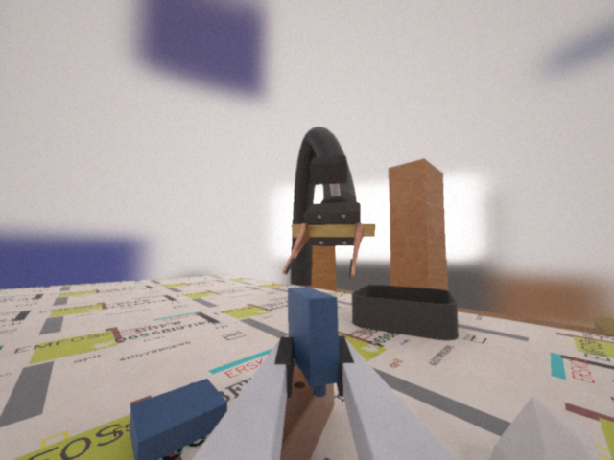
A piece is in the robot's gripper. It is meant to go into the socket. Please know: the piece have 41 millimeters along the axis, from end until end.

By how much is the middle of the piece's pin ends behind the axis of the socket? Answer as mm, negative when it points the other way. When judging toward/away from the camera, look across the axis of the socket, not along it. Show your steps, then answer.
Bottom at (310, 379), socket at (289, 398)
Gap along the axis ≈ 11.6 mm
Pushed straight in, it lands at (310, 404)
Its miss has a component of 7.0 px toward the viewer
Scale that way ≈ 1.33 px/mm
Offset = 7.0 / 1.33 = 5.3 mm
Answer: -5.3
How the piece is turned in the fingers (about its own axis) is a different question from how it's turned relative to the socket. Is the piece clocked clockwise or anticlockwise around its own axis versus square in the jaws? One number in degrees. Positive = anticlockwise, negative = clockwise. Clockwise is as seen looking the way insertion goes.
16
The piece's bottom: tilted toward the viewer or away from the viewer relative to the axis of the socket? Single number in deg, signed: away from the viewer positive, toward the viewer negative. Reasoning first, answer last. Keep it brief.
If it were straight, the piece would be seen about 62° from end-on
It's seen about 65° from end-on
Its top leans 65 - 62 = 3° away from the viewer, so its bottom points toward the viewer
Answer: -3
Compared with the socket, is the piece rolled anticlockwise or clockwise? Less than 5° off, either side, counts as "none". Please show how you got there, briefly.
Across its bottom, its midline runs from (304, 380) to (316, 378)
Matched to the socket, that would run from (304, 378) to (316, 380)
So it's rolled about 39° anticlockwise
Answer: Anticlockwise
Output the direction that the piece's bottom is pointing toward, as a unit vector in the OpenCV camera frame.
[0.02, 0.99, -0.11]
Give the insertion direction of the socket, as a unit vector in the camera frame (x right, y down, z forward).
[-0.01, 1.00, -0.07]
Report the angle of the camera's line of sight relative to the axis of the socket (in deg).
59
